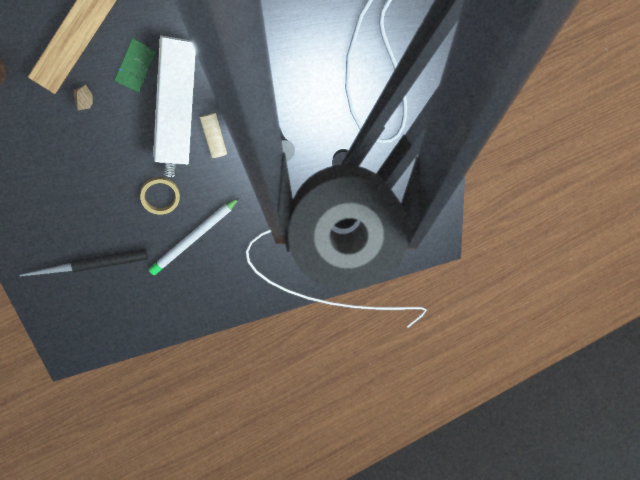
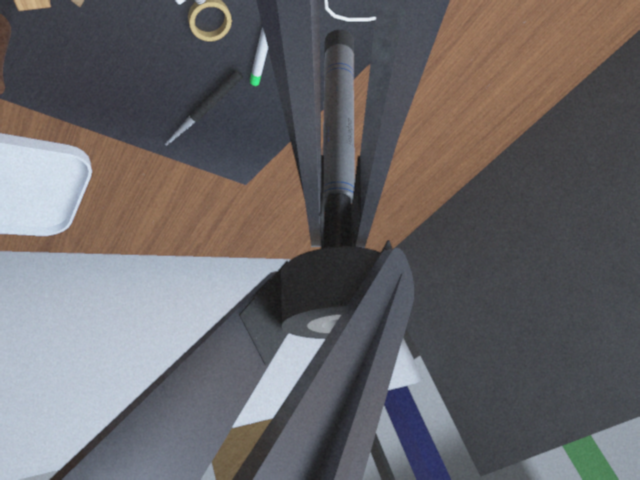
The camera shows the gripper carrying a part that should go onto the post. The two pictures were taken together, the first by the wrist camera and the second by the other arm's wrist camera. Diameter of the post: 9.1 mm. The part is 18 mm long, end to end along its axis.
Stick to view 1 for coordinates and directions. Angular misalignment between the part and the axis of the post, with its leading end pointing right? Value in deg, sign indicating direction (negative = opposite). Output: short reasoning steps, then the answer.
Leading end at [343, 217]
10 mm back along its center line: [346, 227]
If it were straight, that would be at [343, 227]
The difference has a component of 2.9 px right
At about 3.29 px/mm, that's 2.9 / 3.29 = 0.9 mm
Its rear end leans asin(0.9 / 10) = 5° that way, so its leading end points left
Answer: -5
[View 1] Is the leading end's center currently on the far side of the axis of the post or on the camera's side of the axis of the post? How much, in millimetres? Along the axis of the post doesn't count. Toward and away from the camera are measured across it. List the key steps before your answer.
View 1: leading end at [343, 217], post at [343, 216]
View 2: leading end at [337, 268], post at [337, 263]
Let g be the gap along the axis, d the offset away from view 1's camera, and s the offset to the right in view 1
s ≈ 0.0 mm
In view 1 it looks 0.4 mm out along the axis: 0.31 g + 0.95 d = 0.4
In view 2 it looks 1.6 mm out along the axis: 0.94 g + 0.29 d - 0.18 s = 1.6
Solving: g = 1.7 mm, d = -0.1 mm
Answer: Camera's side, 0.1 mm
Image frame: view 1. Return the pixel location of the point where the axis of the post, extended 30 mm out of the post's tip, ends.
[343, 250]
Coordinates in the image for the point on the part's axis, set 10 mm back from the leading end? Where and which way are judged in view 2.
[339, 299]
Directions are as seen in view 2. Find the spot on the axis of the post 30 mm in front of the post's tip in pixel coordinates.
[336, 361]
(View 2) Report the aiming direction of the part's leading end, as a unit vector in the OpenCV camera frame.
[-0.04, -0.89, 0.45]
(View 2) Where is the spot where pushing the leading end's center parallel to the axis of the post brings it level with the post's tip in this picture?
[337, 263]
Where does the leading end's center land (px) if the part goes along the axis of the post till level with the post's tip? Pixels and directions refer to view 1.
[343, 215]
